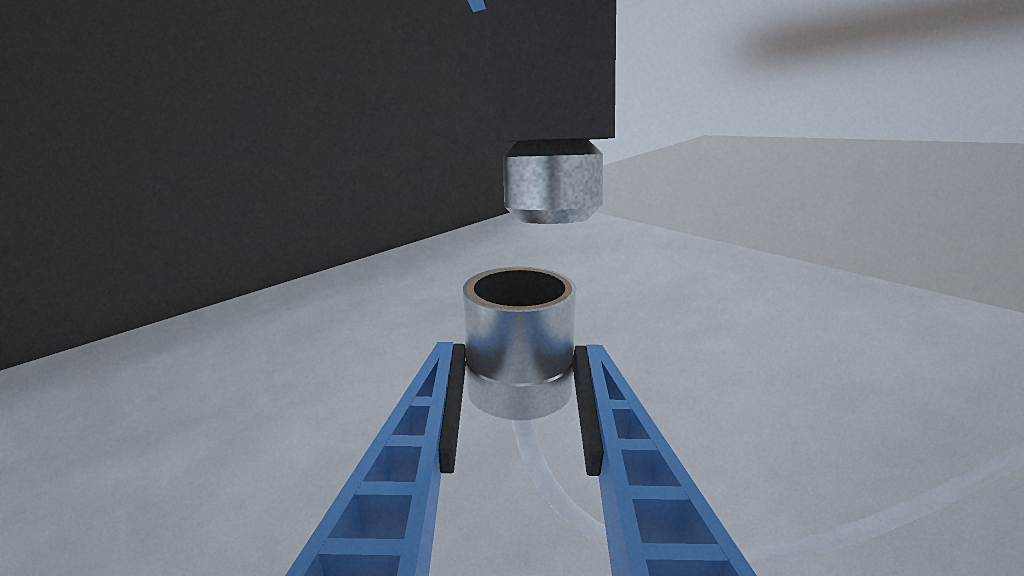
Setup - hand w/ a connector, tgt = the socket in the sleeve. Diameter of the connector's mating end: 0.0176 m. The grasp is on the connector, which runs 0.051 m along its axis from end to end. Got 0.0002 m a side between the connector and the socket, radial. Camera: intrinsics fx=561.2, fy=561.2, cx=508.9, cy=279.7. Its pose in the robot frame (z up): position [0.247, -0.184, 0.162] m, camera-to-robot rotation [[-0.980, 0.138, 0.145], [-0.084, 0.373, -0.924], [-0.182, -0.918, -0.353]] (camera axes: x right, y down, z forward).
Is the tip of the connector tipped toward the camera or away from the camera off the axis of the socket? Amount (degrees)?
toward, 10°
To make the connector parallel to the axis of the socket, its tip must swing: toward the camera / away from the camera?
away
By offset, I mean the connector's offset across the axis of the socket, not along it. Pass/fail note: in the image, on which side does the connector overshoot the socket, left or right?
Right
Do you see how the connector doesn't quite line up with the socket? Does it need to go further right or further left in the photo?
It needs to go further left.
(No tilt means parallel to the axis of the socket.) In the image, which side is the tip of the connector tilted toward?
Right
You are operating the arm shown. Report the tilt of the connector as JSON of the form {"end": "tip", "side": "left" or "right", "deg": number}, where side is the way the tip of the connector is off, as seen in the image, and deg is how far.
{"end": "tip", "side": "right", "deg": 2}
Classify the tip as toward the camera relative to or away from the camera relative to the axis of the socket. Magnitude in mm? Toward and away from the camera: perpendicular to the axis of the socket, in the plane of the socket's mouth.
toward, 3.2 mm
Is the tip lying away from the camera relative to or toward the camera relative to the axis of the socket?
toward
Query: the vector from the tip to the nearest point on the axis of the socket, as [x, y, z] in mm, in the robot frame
[6.3, -2.9, 1.2]
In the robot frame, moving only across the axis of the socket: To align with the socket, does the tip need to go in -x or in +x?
+x
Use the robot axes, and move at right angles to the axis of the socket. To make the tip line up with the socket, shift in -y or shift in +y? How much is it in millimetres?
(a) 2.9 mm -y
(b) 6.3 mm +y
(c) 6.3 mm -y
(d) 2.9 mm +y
a
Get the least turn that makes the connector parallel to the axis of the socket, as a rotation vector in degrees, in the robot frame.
[-10, -2, -2]
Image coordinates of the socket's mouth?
[519, 287]
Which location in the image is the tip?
[553, 219]
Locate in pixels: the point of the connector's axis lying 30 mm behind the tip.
[551, 42]
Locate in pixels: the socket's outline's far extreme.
[520, 270]
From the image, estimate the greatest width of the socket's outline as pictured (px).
91 px
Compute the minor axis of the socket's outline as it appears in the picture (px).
36 px
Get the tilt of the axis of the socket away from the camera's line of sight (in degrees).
67°
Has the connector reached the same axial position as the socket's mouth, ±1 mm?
no
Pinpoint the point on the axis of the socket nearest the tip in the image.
[519, 214]
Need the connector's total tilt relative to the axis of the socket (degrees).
10°
